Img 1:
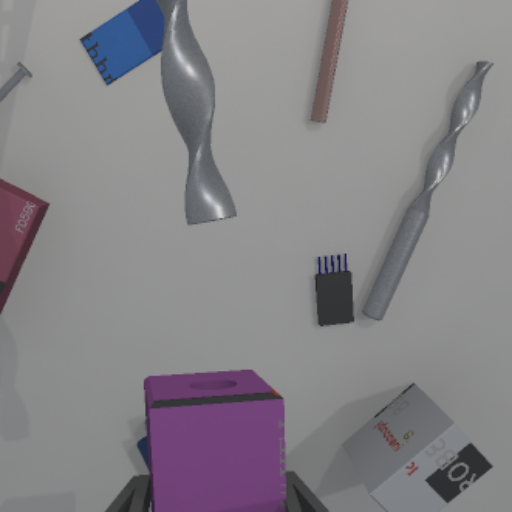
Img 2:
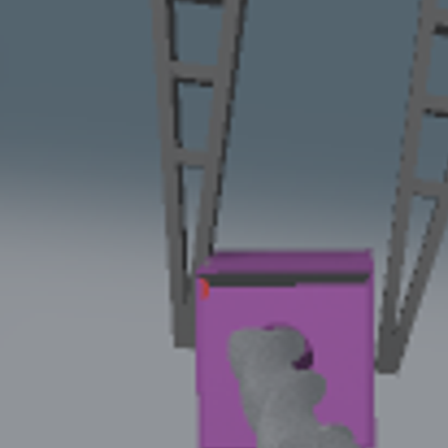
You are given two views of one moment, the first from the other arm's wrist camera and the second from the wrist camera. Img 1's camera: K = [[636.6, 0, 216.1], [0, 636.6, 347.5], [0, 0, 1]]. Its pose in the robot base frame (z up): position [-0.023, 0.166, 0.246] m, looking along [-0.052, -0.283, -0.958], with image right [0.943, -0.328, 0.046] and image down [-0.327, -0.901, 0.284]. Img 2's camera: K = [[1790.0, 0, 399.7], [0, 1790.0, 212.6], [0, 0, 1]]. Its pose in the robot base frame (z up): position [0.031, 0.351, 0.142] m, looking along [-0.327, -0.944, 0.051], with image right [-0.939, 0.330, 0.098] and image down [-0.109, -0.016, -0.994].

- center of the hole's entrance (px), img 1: (213, 384)
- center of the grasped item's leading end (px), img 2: (264, 346)
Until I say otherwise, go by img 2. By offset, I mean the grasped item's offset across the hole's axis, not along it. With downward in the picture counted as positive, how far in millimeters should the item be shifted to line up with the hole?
+6.1 mm
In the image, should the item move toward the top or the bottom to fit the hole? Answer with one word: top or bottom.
bottom
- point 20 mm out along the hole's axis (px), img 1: (208, 276)
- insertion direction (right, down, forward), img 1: [0.04, 0.99, 0.16]
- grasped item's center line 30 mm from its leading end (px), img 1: (180, 36)
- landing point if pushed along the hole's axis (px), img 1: (218, 391)
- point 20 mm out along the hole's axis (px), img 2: (270, 384)
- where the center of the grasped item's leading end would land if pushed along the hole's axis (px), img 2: (277, 311)
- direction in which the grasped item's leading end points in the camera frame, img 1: [0.17, 0.98, 0.13]
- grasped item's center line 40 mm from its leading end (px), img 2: (299, 433)
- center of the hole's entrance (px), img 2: (278, 357)
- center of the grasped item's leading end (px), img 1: (212, 220)
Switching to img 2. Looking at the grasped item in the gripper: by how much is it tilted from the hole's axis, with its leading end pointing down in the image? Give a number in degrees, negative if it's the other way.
-3
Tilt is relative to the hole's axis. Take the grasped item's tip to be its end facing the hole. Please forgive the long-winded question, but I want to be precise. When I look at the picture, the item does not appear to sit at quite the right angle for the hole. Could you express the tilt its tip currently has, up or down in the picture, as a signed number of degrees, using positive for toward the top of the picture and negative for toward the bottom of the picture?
+3°
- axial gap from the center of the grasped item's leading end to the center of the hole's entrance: 29.7 mm
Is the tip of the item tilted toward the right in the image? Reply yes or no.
no
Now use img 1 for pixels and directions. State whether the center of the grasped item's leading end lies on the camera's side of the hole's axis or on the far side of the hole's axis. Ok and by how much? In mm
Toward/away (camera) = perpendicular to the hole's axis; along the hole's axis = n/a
camera's side, 6.0 mm
